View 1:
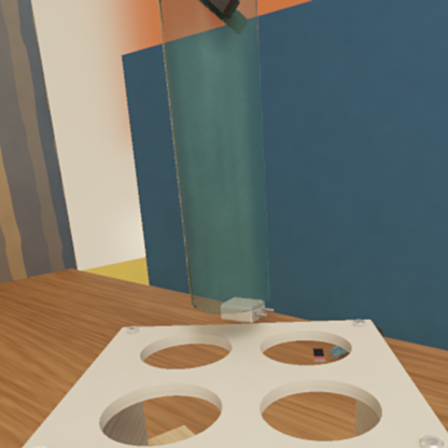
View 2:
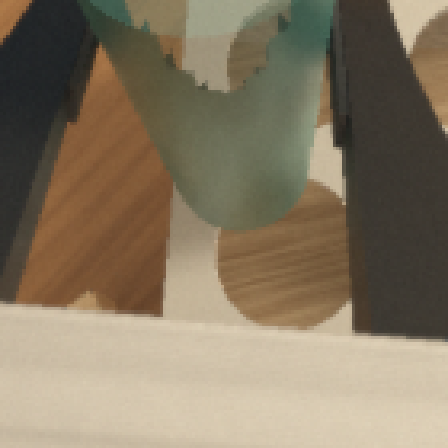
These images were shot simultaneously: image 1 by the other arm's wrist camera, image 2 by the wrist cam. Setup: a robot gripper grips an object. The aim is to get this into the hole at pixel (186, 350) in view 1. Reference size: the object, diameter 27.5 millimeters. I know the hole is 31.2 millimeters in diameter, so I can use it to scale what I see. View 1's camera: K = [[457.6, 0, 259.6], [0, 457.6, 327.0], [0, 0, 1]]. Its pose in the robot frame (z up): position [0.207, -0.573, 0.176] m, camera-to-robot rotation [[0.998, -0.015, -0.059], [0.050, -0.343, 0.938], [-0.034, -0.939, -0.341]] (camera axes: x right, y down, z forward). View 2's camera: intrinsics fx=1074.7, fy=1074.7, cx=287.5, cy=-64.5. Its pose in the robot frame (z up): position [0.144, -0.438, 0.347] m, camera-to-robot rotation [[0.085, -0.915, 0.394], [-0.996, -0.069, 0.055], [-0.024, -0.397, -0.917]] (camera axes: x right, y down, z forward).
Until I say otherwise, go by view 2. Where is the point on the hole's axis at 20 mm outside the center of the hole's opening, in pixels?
(286, 237)
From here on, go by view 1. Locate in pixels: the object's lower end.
(230, 301)
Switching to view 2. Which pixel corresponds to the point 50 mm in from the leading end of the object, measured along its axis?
(231, 102)
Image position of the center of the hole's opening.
(288, 251)
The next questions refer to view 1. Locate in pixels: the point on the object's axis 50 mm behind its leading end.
(219, 149)
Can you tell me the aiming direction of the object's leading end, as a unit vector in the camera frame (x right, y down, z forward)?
[0.05, 0.93, 0.37]
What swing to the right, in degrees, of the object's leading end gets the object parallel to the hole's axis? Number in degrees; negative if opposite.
-1
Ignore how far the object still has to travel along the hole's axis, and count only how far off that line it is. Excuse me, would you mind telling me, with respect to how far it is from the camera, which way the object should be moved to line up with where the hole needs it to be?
Nearer the camera
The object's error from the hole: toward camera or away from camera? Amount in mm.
Away from camera, 7.7 mm.
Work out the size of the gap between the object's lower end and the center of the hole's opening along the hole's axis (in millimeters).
13.7 mm
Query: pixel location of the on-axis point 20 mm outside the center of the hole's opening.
(181, 293)
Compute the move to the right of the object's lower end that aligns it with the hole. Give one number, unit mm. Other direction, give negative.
-16.5
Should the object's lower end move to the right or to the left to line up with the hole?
left
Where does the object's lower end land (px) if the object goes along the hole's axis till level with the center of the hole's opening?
(233, 338)
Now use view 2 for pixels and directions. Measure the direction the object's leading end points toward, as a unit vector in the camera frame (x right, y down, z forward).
[-0.01, 0.38, 0.92]
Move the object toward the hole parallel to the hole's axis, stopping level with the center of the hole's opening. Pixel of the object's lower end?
(245, 175)
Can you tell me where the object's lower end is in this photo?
(241, 162)
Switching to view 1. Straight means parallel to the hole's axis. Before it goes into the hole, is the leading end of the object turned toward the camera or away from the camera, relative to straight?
away
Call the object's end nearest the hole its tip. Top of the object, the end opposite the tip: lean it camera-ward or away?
Away
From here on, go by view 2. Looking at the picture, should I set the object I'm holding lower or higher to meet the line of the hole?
lower
